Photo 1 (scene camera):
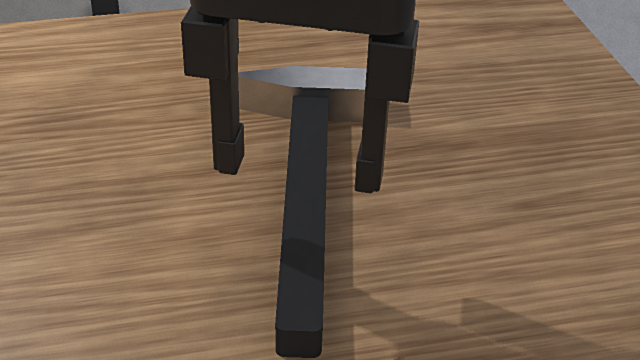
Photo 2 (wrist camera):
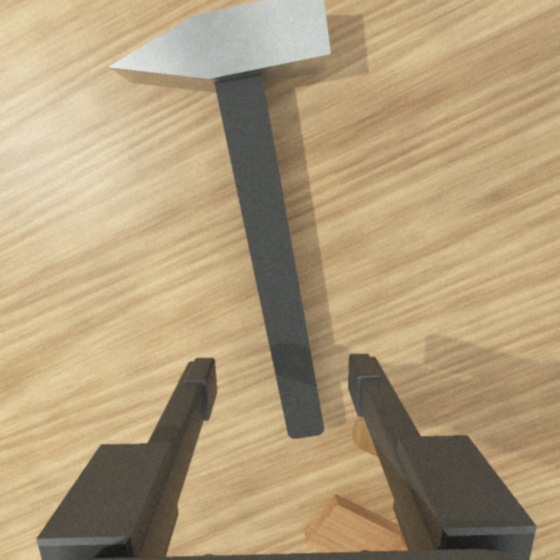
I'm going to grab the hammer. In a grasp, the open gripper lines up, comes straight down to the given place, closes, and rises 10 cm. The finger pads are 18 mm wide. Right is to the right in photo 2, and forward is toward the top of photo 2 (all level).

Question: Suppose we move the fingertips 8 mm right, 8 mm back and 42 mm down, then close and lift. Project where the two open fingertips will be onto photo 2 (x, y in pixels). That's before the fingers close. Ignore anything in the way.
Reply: (241, 351) and (346, 348)

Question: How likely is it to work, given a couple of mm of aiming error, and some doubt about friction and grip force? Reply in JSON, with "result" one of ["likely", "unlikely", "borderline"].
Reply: {"result": "unlikely"}
